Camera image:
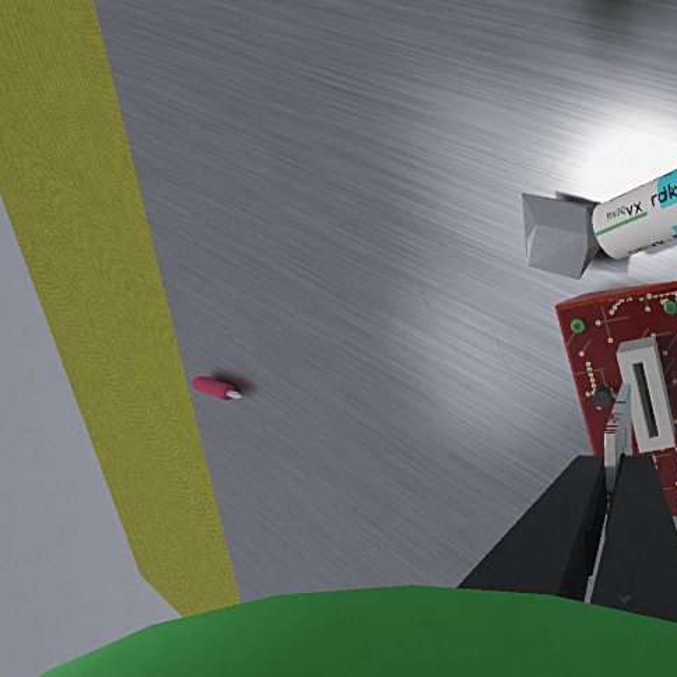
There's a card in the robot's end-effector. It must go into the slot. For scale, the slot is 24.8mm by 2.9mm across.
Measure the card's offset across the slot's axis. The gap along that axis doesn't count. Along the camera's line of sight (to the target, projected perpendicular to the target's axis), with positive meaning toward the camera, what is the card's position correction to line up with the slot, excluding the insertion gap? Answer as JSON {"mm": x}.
{"mm": -3.5}

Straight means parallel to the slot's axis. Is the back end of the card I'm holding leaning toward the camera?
Yes.

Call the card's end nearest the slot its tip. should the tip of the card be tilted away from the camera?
no

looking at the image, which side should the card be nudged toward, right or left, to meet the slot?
right

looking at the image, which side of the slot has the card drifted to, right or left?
left

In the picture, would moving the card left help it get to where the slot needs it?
No

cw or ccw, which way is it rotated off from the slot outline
cw
